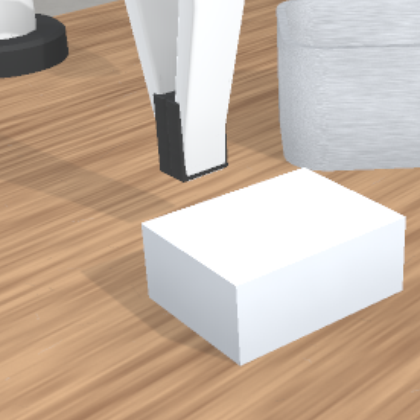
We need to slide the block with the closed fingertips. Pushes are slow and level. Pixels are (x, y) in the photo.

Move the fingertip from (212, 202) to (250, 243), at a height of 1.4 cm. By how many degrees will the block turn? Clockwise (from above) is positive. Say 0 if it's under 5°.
0
